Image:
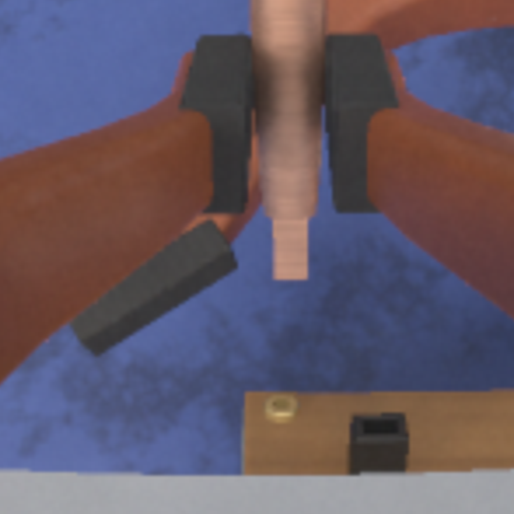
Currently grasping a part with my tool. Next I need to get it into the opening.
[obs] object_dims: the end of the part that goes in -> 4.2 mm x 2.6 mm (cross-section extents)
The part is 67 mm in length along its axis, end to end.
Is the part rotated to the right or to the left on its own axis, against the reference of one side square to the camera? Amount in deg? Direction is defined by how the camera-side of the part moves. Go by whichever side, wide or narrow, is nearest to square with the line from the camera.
Can't tell exactly from this view: probably between 8° left and 35° right. A closer look or another angle would help.
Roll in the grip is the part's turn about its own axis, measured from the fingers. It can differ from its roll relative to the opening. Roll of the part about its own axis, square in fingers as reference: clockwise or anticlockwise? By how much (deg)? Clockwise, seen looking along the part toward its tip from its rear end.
Unclear from this view: somewhere between 33° clockwise and 10° anticlockwise. A closer look or another angle would help.
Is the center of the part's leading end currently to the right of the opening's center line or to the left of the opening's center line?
left
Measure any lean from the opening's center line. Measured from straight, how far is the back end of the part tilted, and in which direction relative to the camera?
7°, away from the camera
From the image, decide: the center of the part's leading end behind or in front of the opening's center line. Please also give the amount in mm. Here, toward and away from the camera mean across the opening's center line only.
1 mm in front
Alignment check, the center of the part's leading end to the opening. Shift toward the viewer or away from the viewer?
away
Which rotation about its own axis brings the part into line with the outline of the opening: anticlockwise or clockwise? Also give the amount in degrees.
Unclear from this view: somewhere between 9° clockwise and 35° anticlockwise. A closer look or another angle would help.
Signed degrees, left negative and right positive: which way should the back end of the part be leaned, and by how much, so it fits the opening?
+3°
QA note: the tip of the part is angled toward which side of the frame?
Right
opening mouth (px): (380, 425)
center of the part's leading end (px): (290, 274)
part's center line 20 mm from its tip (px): (289, 126)
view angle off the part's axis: 64°
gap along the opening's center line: 25 mm
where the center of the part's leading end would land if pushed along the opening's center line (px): (284, 424)
